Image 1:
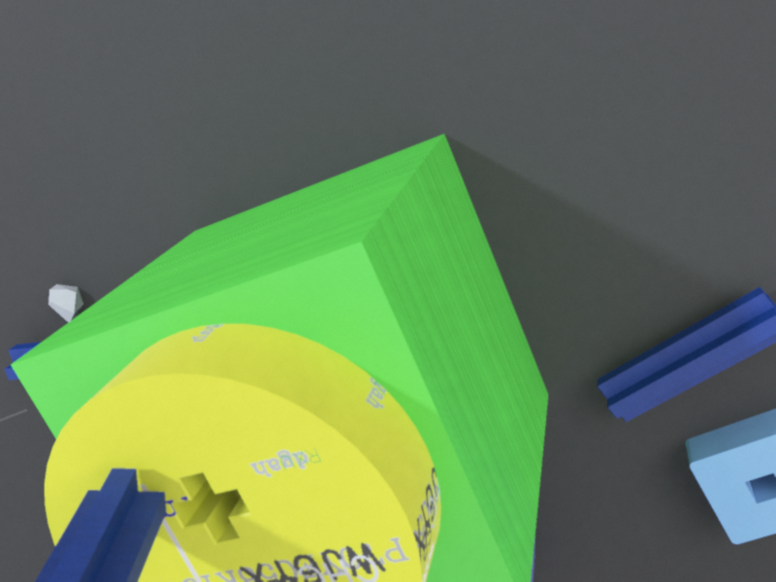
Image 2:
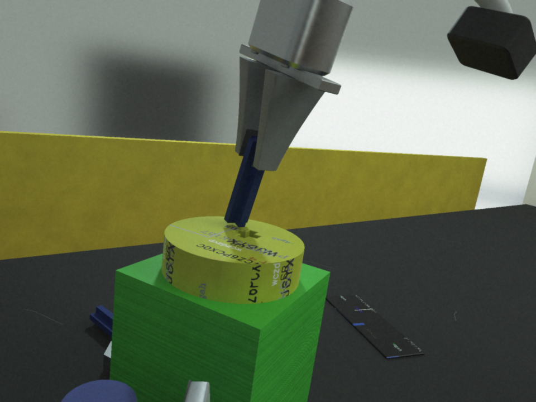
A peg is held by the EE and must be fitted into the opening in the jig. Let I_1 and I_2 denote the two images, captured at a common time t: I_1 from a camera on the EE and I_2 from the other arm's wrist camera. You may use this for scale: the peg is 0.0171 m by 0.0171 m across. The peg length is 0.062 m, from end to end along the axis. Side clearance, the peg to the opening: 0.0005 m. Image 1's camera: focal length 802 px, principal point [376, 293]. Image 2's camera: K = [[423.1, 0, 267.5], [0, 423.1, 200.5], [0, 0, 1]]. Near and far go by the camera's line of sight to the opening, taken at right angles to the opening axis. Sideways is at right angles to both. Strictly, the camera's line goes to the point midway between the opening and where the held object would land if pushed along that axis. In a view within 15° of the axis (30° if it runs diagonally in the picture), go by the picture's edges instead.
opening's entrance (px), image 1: [209, 509]
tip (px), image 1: [128, 499]
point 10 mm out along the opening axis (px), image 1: [189, 539]
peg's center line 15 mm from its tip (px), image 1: [106, 543]
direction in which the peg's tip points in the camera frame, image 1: [0.00, -0.36, 0.93]
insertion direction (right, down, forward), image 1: [0.24, -0.39, 0.89]
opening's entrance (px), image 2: [247, 233]
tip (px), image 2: [235, 221]
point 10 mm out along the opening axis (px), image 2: [248, 219]
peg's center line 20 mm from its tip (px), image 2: [243, 196]
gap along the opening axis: 3.3 mm
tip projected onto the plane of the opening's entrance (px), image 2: [235, 225]
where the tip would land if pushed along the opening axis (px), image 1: [135, 490]
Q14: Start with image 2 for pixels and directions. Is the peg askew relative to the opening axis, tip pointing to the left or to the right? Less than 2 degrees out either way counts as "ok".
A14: left
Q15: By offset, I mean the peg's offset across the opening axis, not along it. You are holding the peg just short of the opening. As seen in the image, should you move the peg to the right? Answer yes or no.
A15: Yes
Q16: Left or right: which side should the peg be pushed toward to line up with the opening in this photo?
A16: right
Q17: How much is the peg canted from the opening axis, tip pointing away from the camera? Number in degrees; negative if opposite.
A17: +9
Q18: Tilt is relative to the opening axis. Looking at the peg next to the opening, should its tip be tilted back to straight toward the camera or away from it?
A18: Its tip should be tilted back toward the camera.
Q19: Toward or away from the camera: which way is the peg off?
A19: Away from the camera
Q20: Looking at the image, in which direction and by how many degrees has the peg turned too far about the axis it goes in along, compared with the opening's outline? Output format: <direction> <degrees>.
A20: clockwise 25
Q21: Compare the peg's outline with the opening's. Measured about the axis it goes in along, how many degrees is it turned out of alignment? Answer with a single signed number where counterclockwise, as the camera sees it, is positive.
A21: -25 degrees
